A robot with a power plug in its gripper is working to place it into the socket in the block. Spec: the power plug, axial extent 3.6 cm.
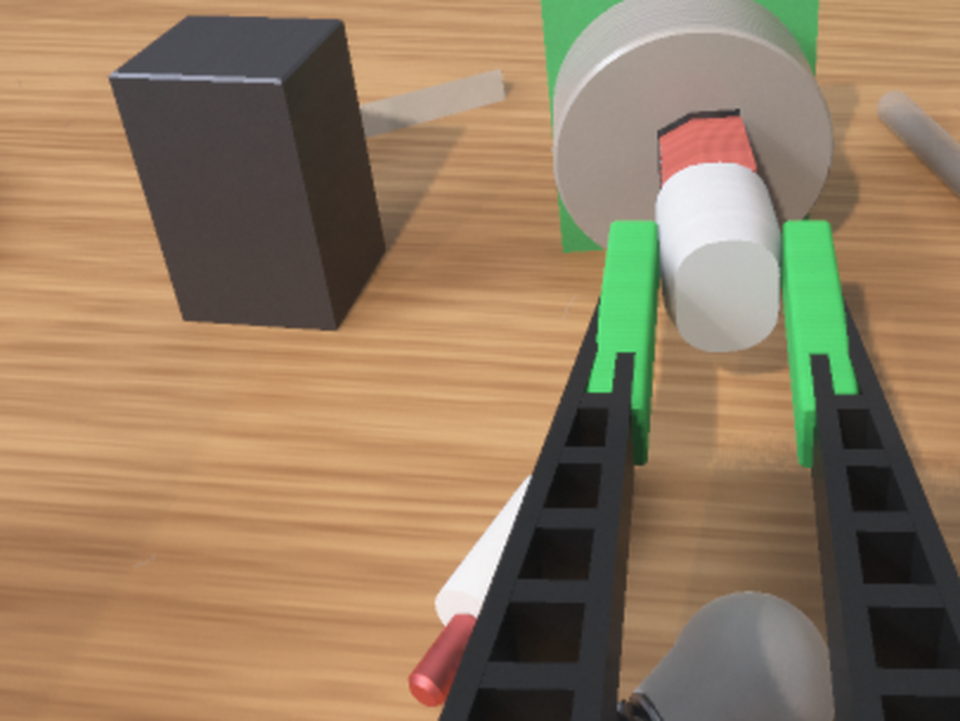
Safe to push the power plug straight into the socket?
Yes. It's lined up and straight, so guide it straight in.
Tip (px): (700, 170)
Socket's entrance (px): (699, 164)
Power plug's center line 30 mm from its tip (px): (722, 271)
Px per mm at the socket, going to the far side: 4.7
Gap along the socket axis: 2.0 mm
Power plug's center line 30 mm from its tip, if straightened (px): (723, 270)
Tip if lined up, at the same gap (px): (700, 170)
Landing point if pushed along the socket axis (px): (699, 164)
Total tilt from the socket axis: 1°
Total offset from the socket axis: 0.0 mm
